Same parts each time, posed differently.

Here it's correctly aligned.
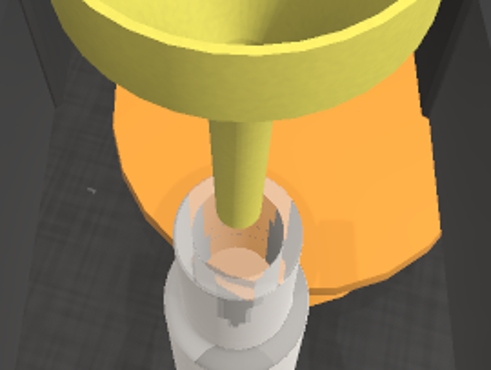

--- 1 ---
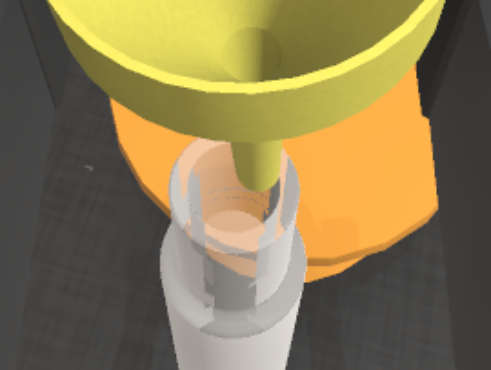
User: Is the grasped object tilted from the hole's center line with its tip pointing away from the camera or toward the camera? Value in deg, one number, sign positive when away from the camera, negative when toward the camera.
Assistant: 6
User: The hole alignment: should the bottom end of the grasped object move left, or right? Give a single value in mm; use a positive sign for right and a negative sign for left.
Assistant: -4
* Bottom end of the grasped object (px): (257, 169)
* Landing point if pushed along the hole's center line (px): (257, 180)

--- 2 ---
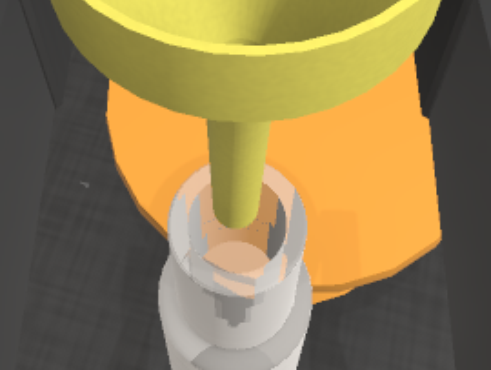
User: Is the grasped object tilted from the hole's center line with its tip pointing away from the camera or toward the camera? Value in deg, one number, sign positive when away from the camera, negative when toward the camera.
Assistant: 0
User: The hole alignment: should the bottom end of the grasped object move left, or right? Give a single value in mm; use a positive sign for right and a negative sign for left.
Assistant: 0
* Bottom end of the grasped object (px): (235, 206)
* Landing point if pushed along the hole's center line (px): (235, 206)

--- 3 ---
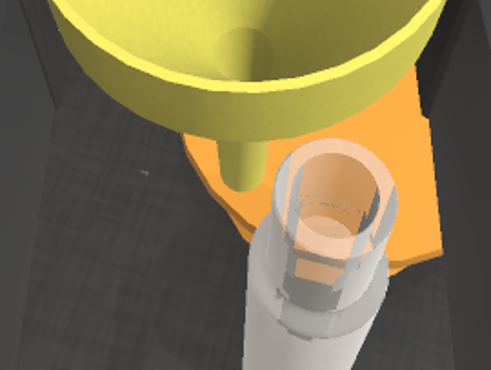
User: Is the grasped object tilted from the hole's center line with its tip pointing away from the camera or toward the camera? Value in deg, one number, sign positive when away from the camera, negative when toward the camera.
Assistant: 6
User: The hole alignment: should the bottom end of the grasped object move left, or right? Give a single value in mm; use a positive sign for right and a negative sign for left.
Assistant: 15
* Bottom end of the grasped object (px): (242, 170)
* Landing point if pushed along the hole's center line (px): (241, 200)

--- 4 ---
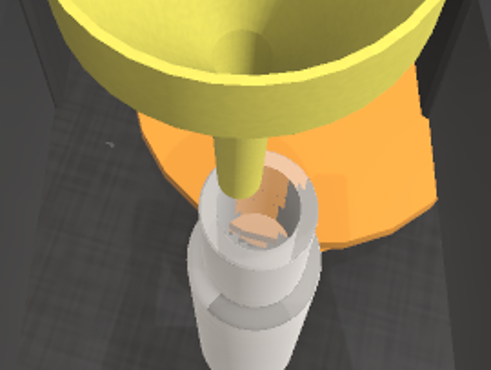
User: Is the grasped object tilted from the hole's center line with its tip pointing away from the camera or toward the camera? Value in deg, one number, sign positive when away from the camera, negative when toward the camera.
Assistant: 0
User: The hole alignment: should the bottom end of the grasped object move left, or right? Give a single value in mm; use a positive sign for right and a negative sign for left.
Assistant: 3
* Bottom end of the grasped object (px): (239, 177)
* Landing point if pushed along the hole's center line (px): (238, 213)

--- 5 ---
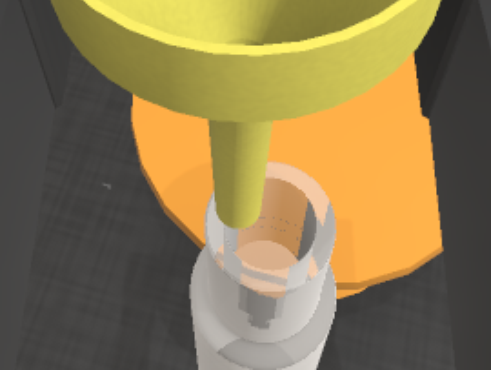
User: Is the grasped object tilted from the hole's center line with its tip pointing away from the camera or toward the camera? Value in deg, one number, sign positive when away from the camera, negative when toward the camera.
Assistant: 0
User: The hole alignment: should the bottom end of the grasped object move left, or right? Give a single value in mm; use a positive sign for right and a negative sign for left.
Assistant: 5
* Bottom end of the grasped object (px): (238, 206)
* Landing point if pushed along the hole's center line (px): (237, 225)

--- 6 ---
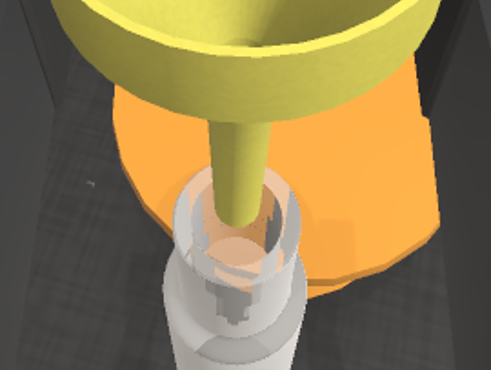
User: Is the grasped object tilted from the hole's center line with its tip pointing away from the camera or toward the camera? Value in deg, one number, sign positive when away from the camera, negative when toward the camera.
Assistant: 0
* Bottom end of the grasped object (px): (237, 204)
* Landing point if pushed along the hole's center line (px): (236, 228)
